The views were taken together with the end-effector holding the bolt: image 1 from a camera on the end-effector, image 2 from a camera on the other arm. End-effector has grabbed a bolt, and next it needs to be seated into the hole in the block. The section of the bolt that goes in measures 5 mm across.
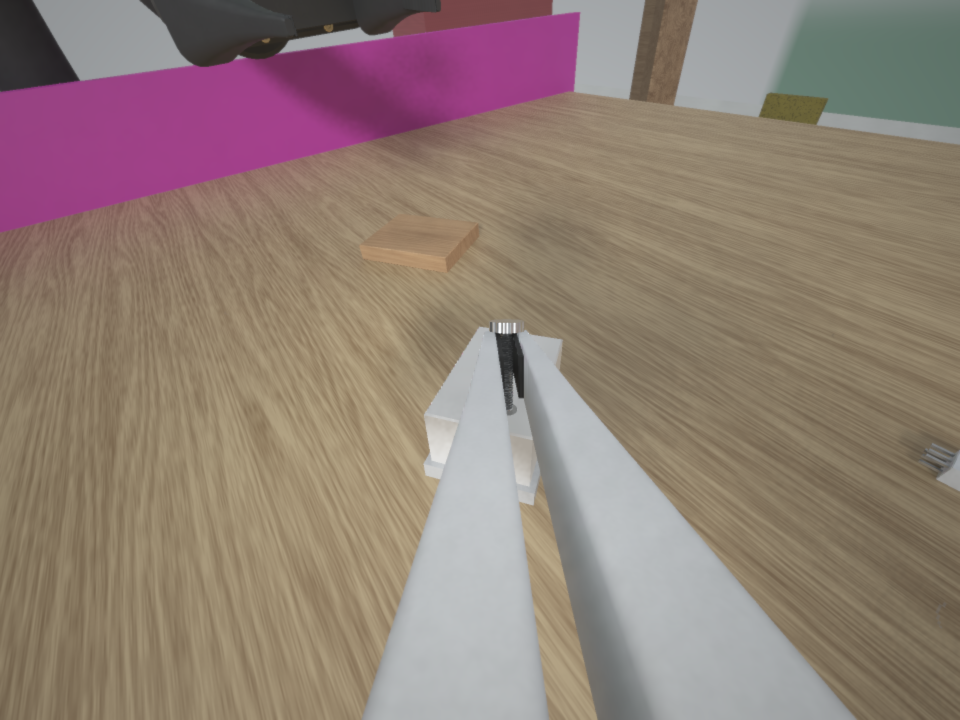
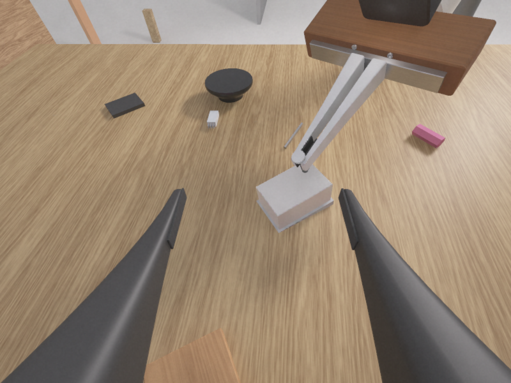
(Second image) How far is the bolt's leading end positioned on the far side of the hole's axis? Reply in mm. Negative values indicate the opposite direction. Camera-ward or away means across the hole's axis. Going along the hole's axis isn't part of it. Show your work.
The second image: leading end at (307, 168), hole at (305, 170)
The first image: leading end at (506, 408), hole at (508, 409)
Let g be the gap along the axis, d the offset away from the second image's camera, and s the offset to the right in the second image
s ≈ 2.0 mm
In the second image it looks 2.3 mm out along the axis: 0.64 g + 0.77 d = 2.3
In the first image it looks 0.1 mm out along the axis: 0.71 g - 0.55 d - 0.44 s = 0.1
Solving: g = 2.2 mm, d = 1.1 mm
So: 1.1
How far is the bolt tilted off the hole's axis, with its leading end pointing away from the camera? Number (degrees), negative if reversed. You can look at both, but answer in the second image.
20
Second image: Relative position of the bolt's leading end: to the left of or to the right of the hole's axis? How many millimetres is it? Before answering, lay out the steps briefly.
Leading end at (307, 168), hole at (305, 170)
Gap along the axis ≈ 2.2 mm
Pushed straight in, it lands at (307, 169)
Its miss has a component of 2.1 px to the right
Scale that way ≈ 1.04 px/mm
Offset = 2.1 / 1.04 = 2.0 mm
So: right, 2.0 mm
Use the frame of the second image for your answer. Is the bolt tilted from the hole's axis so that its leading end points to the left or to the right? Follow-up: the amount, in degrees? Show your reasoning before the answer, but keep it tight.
Leading end at (307, 168)
30 mm back along its center line: (298, 156)
If it were straight, that would be at (307, 145)
The difference has a component of 9.2 px to the left
At about 1.16 px/mm, that's 9.2 / 1.16 = 7.9 mm
Its tail end leans asin(7.9 / 30) = 15° that way, so its leading end points to the right
So: right, 15 degrees
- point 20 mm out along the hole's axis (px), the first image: (509, 365)
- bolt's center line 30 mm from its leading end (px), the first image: (506, 324)
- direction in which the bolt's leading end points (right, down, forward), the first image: [0.01, 0.98, 0.21]
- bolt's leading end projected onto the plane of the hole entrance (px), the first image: (506, 413)
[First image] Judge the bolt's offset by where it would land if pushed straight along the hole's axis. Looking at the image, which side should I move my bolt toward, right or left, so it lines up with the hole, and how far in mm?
Right, 0.9 mm
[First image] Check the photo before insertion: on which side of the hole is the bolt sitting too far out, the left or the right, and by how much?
The left, 0.9 mm
